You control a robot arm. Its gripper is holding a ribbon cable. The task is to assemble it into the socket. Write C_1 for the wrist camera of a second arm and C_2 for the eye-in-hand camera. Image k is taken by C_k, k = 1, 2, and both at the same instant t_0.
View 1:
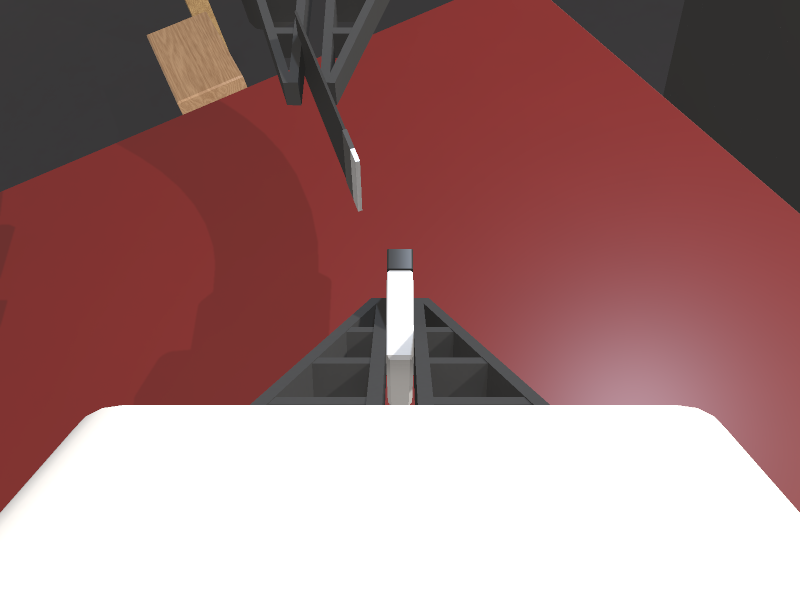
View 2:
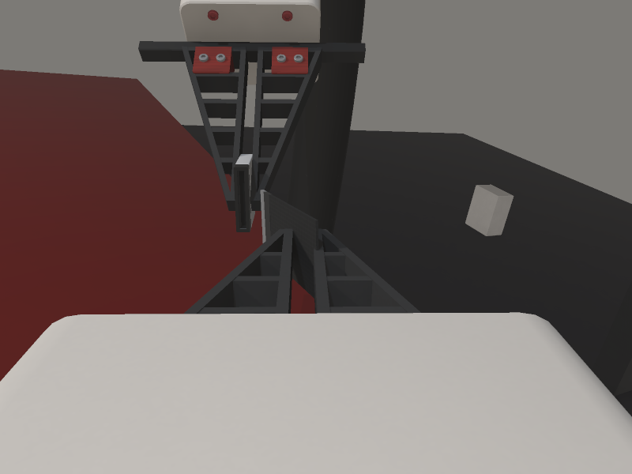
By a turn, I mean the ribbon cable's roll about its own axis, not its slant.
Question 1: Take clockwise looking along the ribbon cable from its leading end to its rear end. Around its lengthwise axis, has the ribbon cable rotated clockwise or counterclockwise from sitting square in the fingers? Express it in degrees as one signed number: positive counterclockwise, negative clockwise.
-1.6
